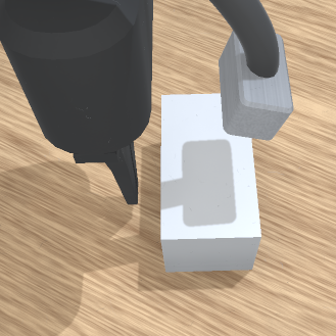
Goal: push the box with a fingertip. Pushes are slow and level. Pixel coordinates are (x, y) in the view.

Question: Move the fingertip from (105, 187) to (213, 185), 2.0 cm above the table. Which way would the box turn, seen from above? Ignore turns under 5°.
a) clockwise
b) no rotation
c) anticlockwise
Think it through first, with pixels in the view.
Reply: In the view, it goes mostly right.
The center of mass is at (206, 182).
The push's line passes through the center of mass.
Pushing right, through the center of mass, slides it with almost no turn.
Answer: b
